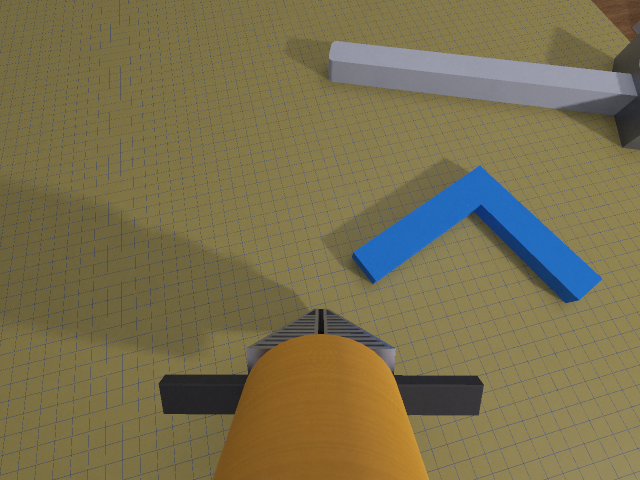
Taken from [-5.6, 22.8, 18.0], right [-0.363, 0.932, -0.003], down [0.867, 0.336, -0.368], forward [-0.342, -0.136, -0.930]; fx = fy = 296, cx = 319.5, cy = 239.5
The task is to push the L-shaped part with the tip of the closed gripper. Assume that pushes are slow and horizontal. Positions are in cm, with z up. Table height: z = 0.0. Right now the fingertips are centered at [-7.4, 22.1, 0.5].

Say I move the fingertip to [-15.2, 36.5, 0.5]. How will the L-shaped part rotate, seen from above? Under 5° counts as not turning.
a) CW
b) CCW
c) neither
b

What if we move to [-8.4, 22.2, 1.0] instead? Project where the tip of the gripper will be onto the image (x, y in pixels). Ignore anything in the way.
[330, 304]

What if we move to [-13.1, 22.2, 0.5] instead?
[354, 236]

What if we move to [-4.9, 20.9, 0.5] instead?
[284, 358]
